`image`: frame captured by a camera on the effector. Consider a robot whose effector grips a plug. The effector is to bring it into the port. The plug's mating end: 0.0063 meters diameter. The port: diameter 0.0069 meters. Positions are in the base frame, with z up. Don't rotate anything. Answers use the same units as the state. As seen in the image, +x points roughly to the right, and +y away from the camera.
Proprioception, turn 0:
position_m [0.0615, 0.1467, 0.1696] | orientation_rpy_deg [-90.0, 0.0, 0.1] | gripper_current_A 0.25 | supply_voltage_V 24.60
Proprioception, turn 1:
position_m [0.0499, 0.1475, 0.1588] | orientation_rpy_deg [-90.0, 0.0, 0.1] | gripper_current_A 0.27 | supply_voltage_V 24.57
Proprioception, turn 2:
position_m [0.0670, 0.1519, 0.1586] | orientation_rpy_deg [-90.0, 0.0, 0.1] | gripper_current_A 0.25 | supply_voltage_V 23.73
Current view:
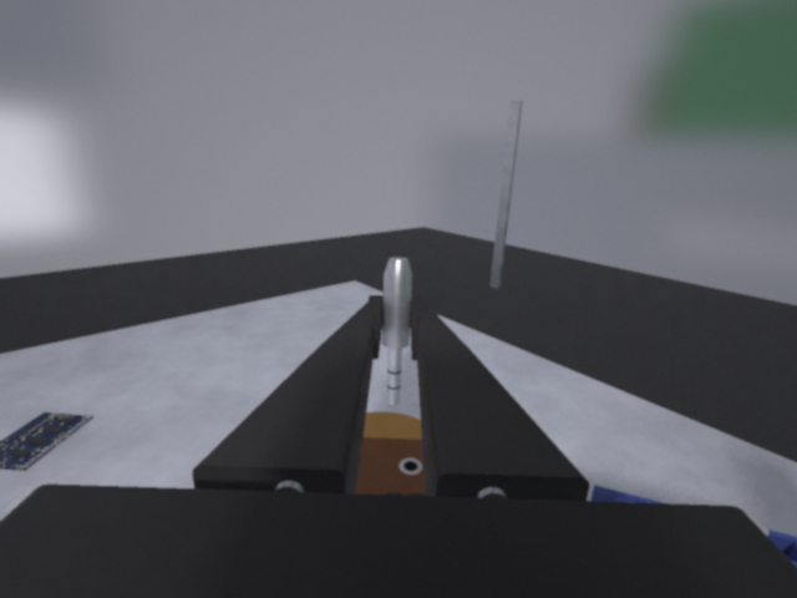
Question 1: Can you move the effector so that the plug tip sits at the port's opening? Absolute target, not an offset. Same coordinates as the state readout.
[0.0766, 0.1480, 0.1262]
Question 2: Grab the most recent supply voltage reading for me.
23.73 V
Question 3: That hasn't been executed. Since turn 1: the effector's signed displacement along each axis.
[0.0171, 0.0044, -0.0002]
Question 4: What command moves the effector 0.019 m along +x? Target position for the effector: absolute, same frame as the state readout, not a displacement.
[0.0860, 0.1519, 0.1586]
